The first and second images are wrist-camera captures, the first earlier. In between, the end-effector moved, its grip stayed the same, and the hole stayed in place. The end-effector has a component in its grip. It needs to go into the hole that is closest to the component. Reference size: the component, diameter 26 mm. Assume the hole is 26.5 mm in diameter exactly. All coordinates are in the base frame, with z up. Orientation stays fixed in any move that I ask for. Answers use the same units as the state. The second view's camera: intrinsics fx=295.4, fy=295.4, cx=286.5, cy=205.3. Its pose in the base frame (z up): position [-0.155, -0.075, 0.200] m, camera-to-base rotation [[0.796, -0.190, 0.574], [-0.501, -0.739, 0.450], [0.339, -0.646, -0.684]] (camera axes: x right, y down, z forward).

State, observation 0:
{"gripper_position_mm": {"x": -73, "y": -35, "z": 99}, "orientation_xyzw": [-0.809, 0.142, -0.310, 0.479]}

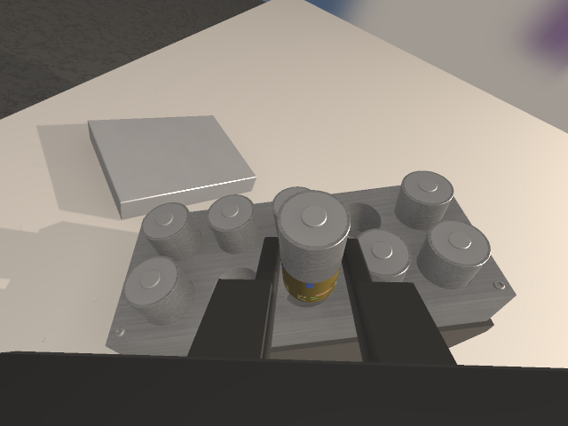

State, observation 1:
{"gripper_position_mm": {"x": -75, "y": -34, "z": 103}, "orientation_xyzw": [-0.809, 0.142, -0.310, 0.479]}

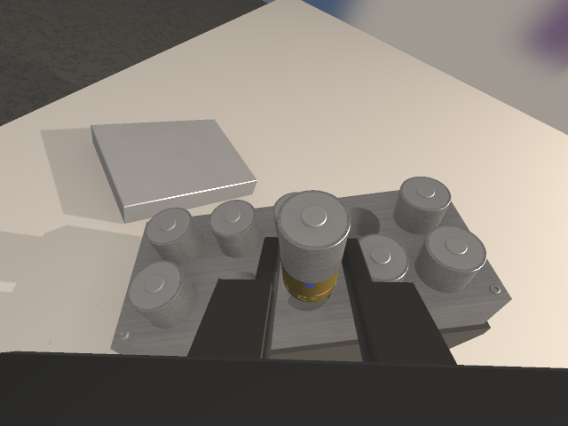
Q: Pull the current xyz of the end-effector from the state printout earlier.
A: {"x": -75, "y": -34, "z": 103}
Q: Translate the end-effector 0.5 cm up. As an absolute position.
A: {"x": -75, "y": -34, "z": 108}
